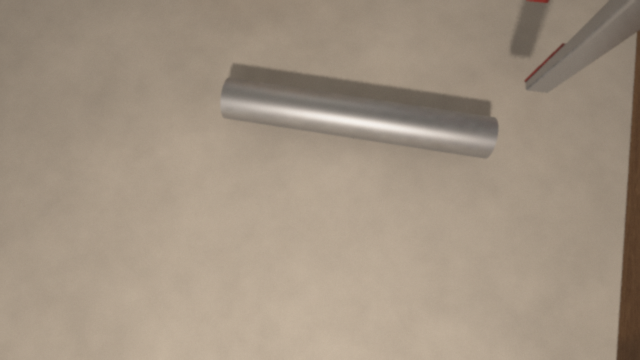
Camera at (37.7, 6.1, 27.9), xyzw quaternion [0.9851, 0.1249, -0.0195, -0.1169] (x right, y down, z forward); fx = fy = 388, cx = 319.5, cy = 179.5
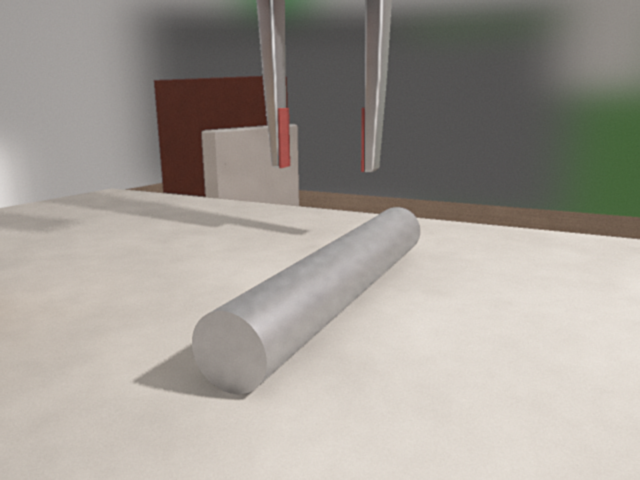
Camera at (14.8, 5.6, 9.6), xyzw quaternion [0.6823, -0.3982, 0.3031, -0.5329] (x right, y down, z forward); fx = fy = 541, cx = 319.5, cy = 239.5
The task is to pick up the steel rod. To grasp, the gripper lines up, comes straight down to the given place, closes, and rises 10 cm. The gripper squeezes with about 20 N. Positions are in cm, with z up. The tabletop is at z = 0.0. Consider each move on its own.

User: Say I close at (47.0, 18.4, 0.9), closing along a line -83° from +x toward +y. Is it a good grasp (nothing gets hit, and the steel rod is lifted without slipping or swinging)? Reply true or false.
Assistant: false

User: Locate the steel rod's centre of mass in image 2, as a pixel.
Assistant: (340, 272)

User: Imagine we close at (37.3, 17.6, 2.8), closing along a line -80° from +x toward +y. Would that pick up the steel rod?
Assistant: No

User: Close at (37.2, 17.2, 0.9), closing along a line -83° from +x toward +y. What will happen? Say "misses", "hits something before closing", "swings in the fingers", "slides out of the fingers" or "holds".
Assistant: holds

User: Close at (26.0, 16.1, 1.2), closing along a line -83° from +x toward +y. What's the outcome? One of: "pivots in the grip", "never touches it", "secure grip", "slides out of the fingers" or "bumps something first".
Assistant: never touches it

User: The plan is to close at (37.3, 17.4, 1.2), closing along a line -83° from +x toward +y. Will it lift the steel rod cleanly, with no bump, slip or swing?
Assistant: Yes.

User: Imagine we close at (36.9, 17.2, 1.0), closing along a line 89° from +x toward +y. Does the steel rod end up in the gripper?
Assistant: Yes

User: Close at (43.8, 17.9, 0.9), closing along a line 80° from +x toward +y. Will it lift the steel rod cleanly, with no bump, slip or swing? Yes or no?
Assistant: No

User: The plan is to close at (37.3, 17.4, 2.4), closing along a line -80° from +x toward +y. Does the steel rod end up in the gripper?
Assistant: No.

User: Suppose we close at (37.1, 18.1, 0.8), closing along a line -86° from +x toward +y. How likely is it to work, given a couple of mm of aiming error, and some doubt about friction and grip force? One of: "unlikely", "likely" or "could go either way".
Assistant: likely

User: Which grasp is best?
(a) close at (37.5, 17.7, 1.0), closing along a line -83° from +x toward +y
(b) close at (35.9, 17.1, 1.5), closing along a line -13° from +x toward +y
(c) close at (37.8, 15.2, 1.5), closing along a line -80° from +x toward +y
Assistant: (a)

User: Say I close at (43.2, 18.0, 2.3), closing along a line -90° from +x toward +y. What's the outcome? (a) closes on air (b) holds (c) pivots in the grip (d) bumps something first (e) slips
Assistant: e

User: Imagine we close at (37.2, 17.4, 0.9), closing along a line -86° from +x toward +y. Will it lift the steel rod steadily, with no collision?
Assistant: Yes
